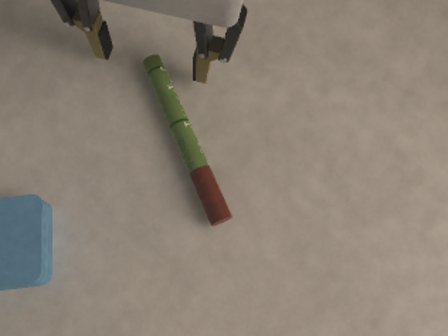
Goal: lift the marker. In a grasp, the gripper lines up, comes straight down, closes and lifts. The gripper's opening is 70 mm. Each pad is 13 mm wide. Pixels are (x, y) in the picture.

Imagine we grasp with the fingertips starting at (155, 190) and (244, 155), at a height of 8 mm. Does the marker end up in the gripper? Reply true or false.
true
